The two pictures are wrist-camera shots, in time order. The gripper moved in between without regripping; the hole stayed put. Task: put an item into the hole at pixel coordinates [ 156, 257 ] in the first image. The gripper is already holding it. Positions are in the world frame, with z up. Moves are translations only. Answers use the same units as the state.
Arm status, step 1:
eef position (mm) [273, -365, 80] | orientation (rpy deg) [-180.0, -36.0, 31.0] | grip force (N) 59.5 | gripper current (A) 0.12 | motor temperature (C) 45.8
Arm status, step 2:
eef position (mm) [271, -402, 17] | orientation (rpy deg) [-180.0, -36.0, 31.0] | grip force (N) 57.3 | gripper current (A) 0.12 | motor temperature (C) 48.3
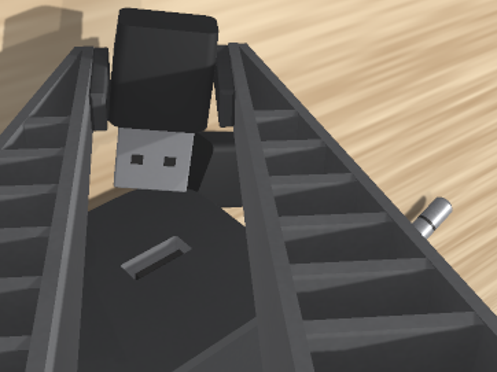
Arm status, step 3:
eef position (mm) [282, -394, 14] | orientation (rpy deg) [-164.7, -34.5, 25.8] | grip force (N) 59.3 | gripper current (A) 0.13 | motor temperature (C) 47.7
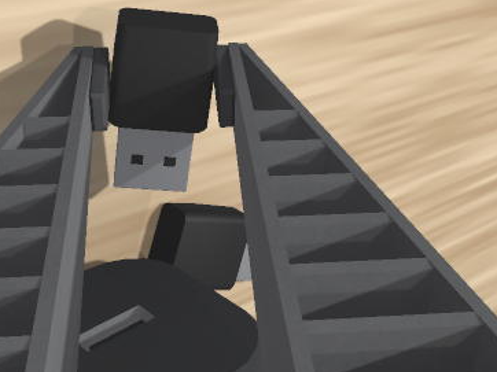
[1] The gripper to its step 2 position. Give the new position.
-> [271, -402, 17]
